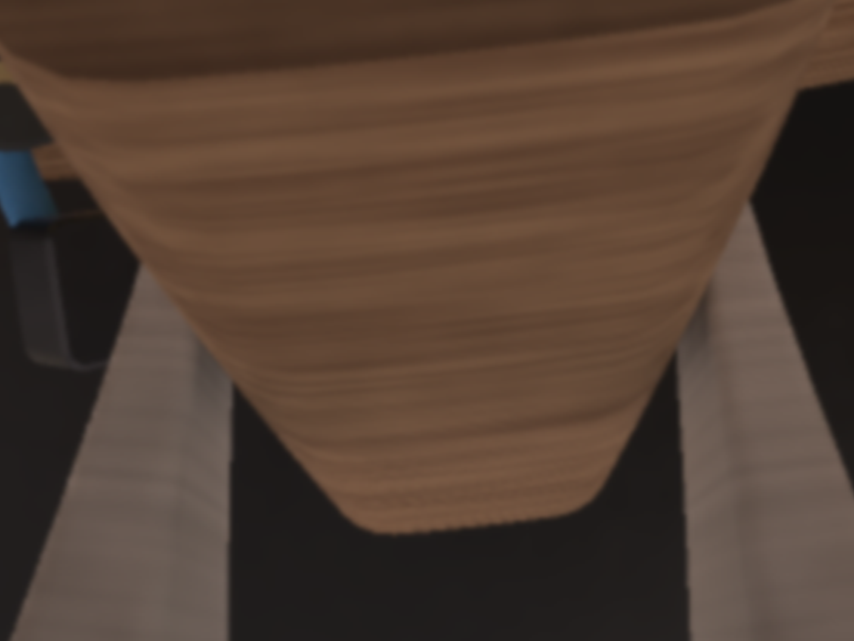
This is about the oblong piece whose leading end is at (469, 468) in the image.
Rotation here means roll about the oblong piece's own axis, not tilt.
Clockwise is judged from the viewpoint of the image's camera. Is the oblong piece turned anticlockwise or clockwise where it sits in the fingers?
anticlockwise
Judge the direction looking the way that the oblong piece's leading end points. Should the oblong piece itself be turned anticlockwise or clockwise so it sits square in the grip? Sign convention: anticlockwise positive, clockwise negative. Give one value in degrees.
-5
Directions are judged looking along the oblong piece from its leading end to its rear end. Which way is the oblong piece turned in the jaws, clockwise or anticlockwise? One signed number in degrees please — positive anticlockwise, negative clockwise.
-5
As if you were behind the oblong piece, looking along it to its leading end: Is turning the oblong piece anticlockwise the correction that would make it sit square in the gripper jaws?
no
